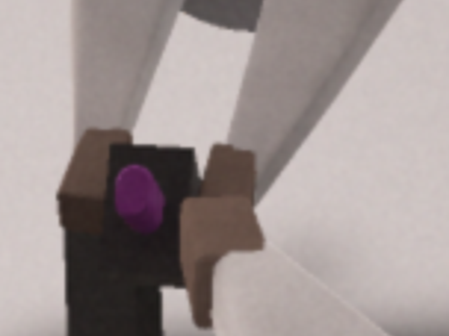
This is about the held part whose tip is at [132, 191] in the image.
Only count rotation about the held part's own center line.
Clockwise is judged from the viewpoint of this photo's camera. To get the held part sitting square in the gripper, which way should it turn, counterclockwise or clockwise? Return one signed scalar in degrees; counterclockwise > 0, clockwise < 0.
-5
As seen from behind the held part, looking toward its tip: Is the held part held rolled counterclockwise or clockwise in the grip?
Clockwise
